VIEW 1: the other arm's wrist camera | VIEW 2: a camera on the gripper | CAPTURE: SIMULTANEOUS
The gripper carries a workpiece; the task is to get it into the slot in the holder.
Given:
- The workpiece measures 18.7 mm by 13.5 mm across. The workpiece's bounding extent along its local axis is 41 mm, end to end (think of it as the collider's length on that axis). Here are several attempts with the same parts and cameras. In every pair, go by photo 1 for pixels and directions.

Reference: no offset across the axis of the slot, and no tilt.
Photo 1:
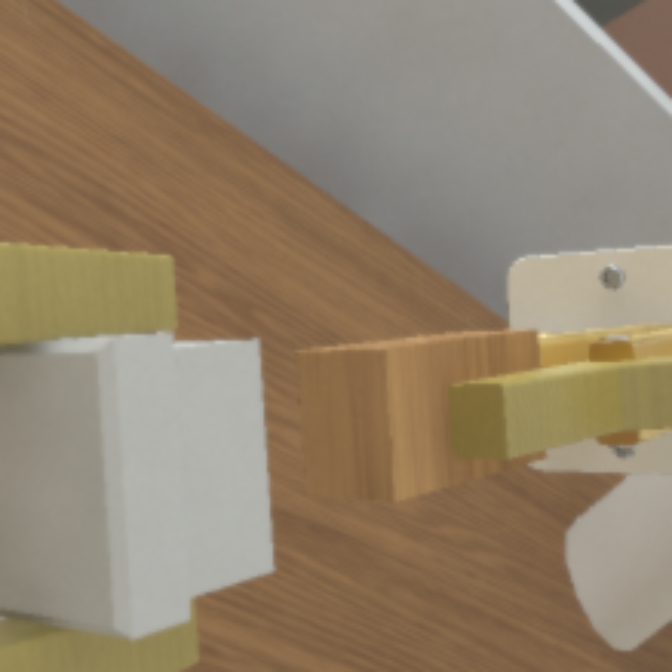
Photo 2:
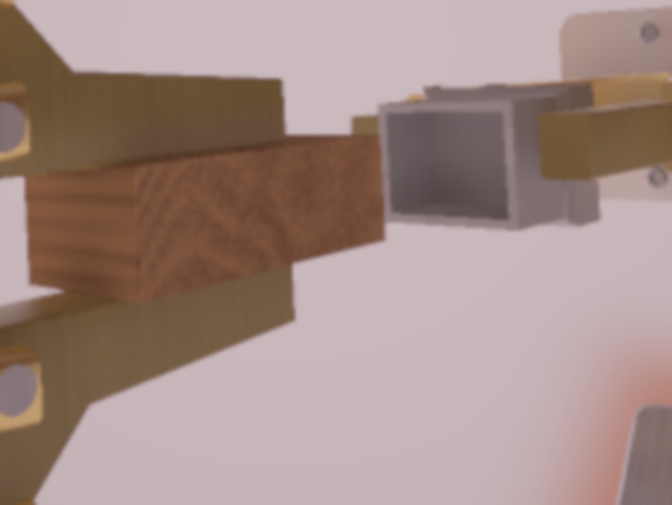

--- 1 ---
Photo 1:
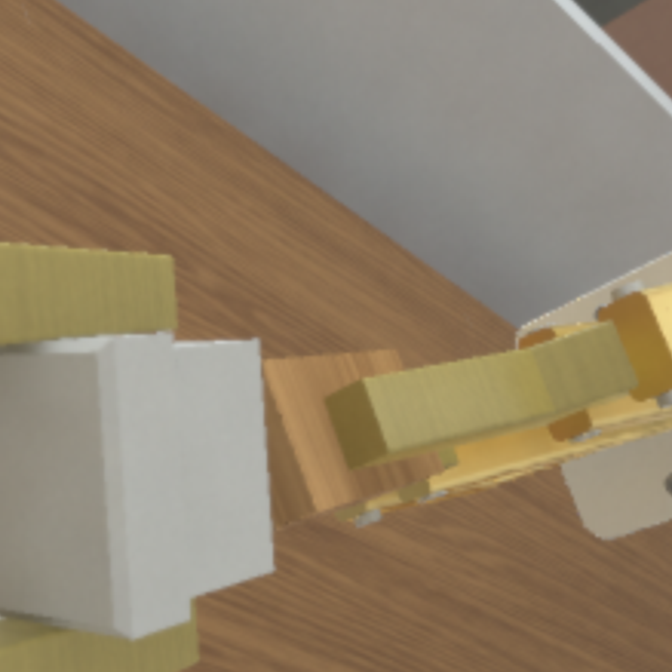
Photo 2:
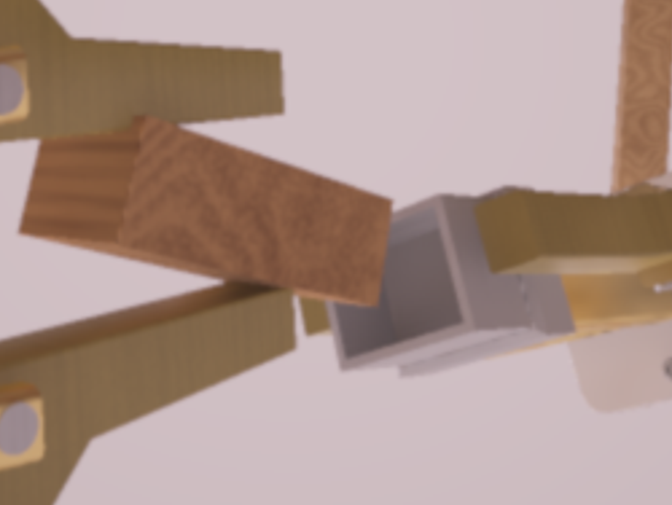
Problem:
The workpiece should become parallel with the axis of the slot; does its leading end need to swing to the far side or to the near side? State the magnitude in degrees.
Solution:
10° to the far side
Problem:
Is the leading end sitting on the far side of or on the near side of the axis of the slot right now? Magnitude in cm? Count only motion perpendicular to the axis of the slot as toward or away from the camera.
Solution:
0.47 cm to the far side
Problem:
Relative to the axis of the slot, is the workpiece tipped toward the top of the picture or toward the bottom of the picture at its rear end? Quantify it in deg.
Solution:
0°
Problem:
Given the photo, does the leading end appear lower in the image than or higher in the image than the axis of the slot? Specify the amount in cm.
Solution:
0.12 cm lower
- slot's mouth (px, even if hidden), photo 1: (198, 452)
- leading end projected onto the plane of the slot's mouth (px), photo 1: (169, 470)
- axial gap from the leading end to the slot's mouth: 1.30 cm
